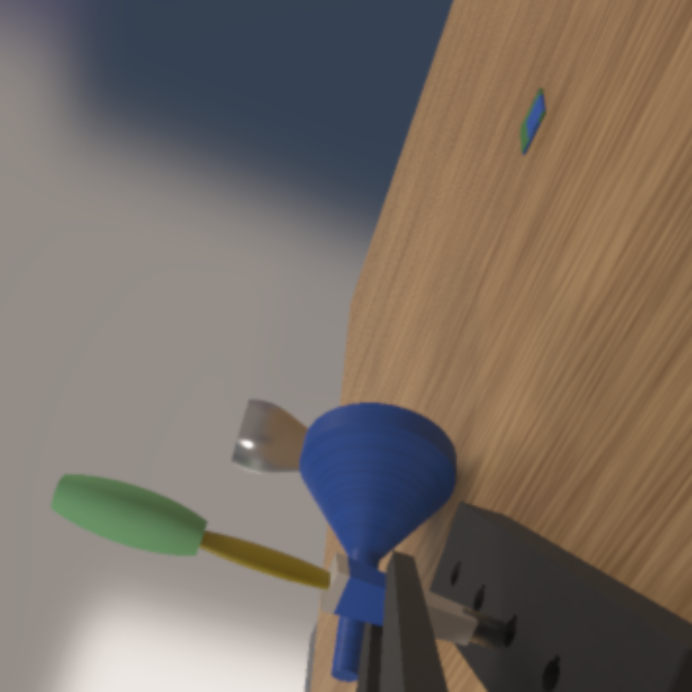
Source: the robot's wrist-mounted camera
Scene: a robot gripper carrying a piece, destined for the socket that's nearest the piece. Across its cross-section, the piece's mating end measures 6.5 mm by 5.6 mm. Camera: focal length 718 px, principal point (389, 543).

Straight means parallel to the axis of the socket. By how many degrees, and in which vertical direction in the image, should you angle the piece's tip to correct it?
3° up
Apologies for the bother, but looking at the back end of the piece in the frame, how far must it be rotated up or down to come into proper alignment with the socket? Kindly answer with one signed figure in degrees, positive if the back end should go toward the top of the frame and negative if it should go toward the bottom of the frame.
-3°
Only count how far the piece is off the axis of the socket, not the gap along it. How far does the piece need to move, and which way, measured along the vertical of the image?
1.6 mm toward the top
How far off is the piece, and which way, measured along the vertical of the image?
1.6 mm toward the bottom
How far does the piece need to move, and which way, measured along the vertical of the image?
1.6 mm toward the top
